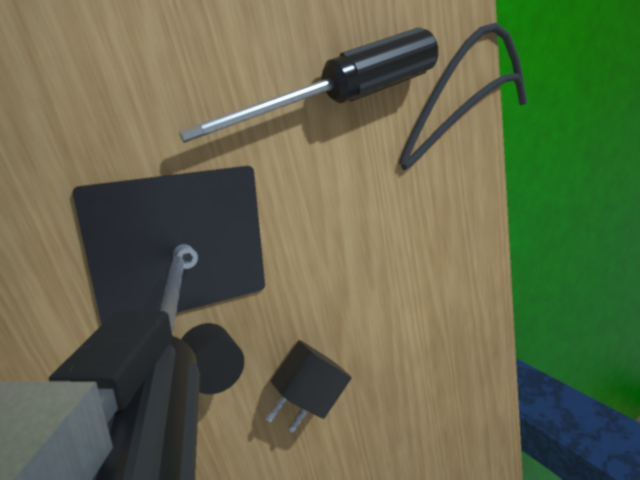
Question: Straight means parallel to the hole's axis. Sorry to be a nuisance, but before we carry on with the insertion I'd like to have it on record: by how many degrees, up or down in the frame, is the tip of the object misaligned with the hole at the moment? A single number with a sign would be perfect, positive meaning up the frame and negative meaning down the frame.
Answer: +4°
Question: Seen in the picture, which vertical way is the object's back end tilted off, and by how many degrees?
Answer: Down, 4°
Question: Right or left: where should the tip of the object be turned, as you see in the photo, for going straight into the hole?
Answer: left
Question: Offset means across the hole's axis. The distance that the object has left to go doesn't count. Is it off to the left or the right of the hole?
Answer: left
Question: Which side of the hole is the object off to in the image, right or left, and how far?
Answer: Left, 5 mm
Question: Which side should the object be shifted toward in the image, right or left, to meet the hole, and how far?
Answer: Right, 5 mm
